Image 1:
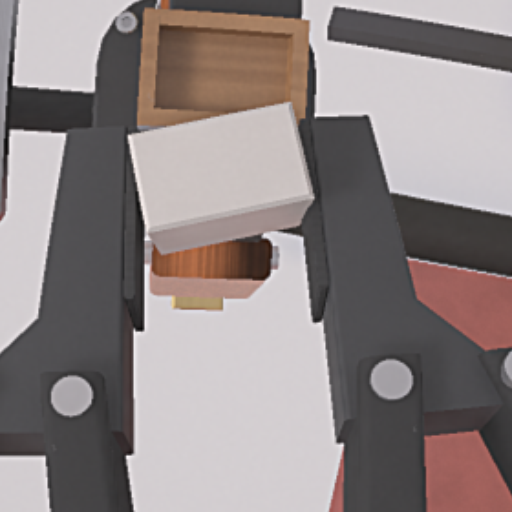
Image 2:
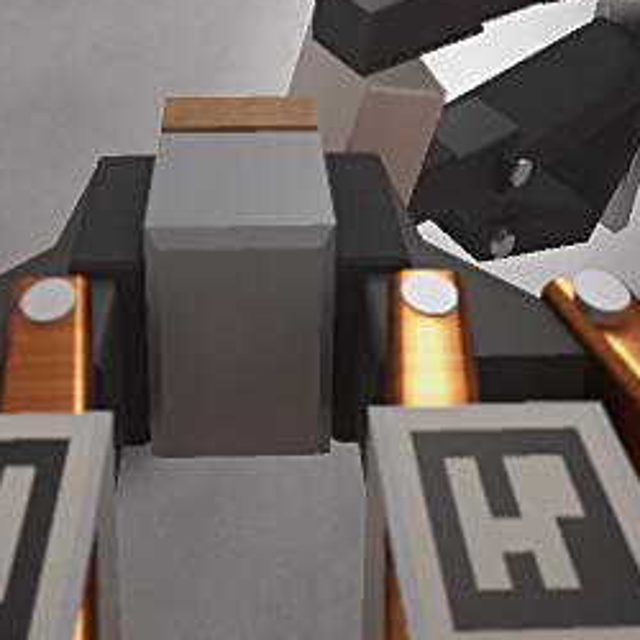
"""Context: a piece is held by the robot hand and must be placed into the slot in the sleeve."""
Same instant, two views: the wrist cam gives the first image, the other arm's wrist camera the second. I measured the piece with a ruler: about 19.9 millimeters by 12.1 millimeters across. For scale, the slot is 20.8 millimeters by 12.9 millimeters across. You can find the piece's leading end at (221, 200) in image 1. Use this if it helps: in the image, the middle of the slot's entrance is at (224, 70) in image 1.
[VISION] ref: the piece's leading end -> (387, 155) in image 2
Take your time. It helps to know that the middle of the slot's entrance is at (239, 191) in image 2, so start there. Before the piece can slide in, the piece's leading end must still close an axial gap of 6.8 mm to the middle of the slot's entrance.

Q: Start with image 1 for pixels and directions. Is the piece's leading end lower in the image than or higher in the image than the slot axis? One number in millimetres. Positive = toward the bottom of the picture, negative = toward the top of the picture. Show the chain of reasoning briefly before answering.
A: Leading end at (221, 200), slot at (224, 70)
Gap along the axis ≈ 6.8 mm
Pushed straight in, it lands at (217, 198)
Its miss has a component of 128.1 px toward the bottom of the picture
Scale that way ≈ 6.58 px/mm
Offset = 128.1 / 6.58 = 19.5 mm
Final answer: 19.5

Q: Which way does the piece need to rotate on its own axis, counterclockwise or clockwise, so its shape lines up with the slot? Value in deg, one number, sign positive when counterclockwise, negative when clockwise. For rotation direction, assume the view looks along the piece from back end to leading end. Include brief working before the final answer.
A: Across its leading end, its midline runs from (157, 213) to (286, 186)
Matched to the slot, that would run from (156, 197) to (287, 202)
So it's rolled about 14° counterclockwise
Final answer: -14

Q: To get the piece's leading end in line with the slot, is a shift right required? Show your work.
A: Leading end at (221, 200), slot at (224, 70)
Gap along the axis ≈ 6.8 mm
Pushed straight in, it lands at (217, 198)
Its miss has a component of 7.1 px left
Scale that way ≈ 6.58 px/mm
Offset = 7.1 / 6.58 = 1.1 mm
Final answer: yes

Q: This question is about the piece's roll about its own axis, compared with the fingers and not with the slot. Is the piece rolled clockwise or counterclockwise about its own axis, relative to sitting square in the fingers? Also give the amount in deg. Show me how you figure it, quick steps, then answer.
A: Across its leading end, its midline runs from (157, 213) to (286, 186)
Square in the fingers, that would run from (156, 203) to (287, 196)
So it's rolled about 9° counterclockwise
Final answer: 9 deg counterclockwise

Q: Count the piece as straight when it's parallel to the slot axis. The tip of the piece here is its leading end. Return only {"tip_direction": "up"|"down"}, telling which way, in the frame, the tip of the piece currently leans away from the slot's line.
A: {"tip_direction": "down"}

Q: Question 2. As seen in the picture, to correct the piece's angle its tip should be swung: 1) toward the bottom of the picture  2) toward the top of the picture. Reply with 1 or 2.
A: 2

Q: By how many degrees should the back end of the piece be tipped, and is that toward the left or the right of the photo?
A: 6°, toward the right.

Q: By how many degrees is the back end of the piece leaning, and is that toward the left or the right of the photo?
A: 6°, toward the left.
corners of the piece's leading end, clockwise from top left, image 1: (149, 176), (277, 150), (294, 223), (164, 250)
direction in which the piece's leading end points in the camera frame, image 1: [-0.03, 0.19, 0.98]
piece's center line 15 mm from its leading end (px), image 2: (347, 87)
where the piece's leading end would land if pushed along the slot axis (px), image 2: (397, 189)

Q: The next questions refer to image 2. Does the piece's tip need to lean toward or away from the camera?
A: It needs to lean toward the camera.

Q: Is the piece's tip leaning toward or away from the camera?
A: It's leaning away from the camera.

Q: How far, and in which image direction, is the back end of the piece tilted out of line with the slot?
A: 12° to the left

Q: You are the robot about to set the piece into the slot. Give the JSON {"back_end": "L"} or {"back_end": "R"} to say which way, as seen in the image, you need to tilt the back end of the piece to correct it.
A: {"back_end": "R"}
